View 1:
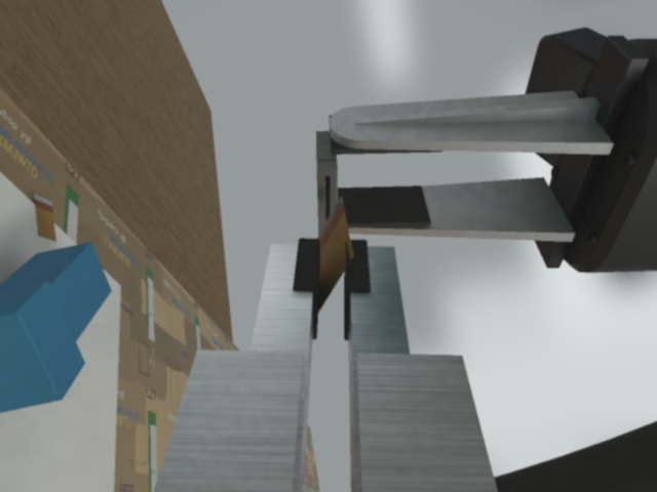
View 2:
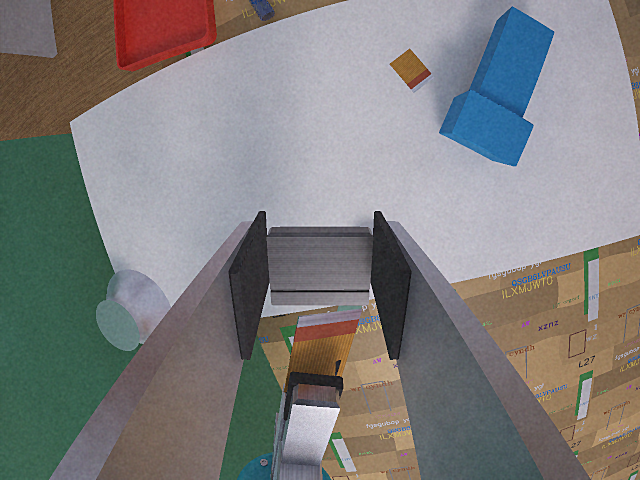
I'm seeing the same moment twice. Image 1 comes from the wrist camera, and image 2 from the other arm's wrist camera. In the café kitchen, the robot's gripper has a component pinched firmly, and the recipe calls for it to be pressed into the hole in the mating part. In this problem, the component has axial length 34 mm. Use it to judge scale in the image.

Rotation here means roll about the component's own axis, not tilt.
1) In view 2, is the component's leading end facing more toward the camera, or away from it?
Toward
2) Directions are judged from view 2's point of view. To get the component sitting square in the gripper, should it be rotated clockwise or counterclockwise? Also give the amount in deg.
Clockwise, 26°
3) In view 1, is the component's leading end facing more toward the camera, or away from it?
Away
